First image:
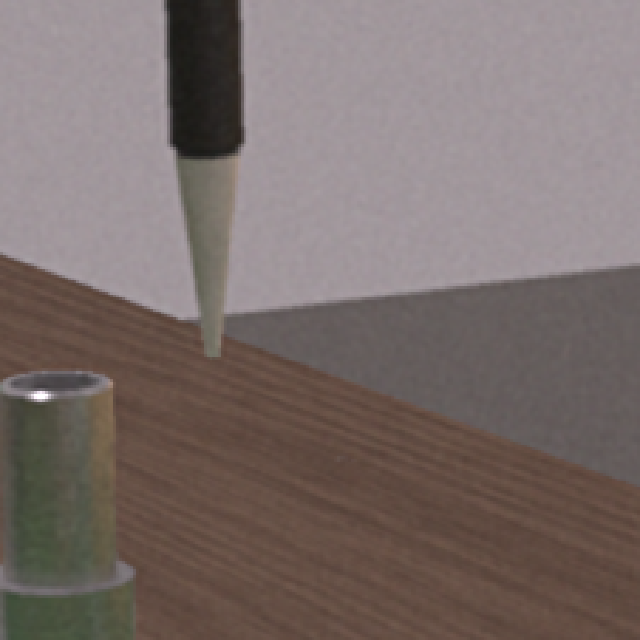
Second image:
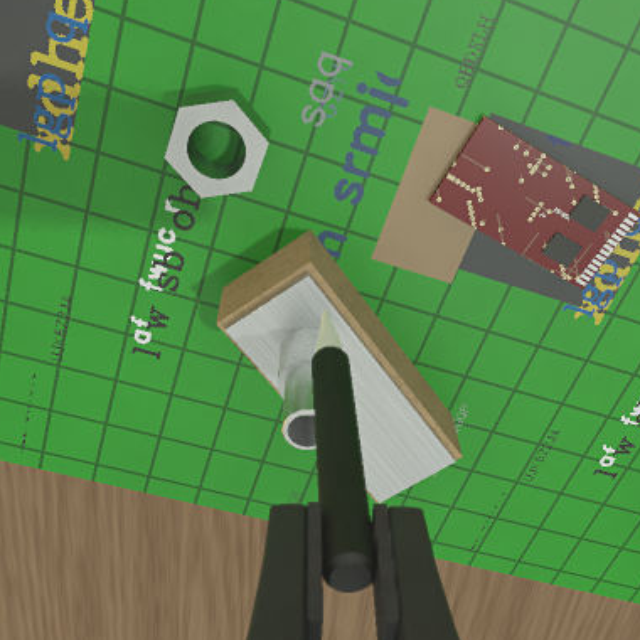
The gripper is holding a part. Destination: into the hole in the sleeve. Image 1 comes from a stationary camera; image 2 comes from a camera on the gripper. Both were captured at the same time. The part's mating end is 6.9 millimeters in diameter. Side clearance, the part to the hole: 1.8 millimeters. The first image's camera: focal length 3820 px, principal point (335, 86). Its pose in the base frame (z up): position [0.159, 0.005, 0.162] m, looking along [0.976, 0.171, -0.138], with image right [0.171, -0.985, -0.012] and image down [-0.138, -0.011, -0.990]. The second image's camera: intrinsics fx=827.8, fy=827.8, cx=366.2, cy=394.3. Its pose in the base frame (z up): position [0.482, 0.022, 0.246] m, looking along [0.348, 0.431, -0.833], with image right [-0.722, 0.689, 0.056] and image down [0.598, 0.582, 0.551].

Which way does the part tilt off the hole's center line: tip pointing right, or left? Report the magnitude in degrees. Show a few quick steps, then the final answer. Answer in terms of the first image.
Tip at (212, 355)
30 mm back along its center line: (204, 73)
If it were straight, that would be at (207, 72)
The difference has a component of 3.3 px left
At about 9.65 px/mm, that's 3.3 / 9.65 = 0.3 mm
Its back end leans asin(0.3 / 30) = 1° that way, so its tip points right
So: right, 1°
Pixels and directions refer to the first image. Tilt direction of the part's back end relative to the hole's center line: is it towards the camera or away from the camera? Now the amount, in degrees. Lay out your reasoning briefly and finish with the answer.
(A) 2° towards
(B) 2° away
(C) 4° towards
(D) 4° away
Tip at (212, 355)
30 mm back along its center line: (204, 73)
If it were straight, that would be at (207, 72)
The difference has a component of 1.4 px towards the camera
At about 1.31 px/mm, that's 1.4 / 1.31 = 1.1 mm
Its back end leans asin(1.1 / 30) = 2° that way, so its tip points away from the camera
So: A
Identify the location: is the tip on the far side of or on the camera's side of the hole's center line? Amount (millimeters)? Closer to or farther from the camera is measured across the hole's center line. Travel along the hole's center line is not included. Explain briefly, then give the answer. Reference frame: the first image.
The first image: tip at (212, 355), hole at (55, 382)
The second image: tip at (325, 313), hole at (307, 431)
Let g be the gap along the axis, d the offset away from the first image's camera, and s the offset to the right in the first image
s ≈ 17.2 mm
In the first image it looks 2.3 mm out along the axis: 0.98 g + 0.21 d = 2.3
In the second image it looks -26.8 mm out along the axis: 0.59 g + 0.7 d - 0.41 s = -26.8
Solving: g = 10.2 mm, d = -36.8 mm
So: camera's side, 36.8 mm
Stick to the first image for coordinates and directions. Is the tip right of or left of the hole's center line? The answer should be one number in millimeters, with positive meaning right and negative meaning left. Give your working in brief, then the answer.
Tip at (212, 355), hole at (55, 382)
Gap along the axis ≈ 10.4 mm
Pushed straight in, it lands at (214, 453)
Its miss has a component of 156.9 px right
Scale that way ≈ 9.12 px/mm
Offset = 156.9 / 9.12 = 17.2 mm
So: 17.2
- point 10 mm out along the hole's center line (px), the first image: (53, 296)
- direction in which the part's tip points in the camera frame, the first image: [0.02, 0.98, 0.17]
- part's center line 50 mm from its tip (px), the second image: (337, 440)
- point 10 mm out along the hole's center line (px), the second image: (307, 454)
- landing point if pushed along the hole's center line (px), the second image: (325, 292)
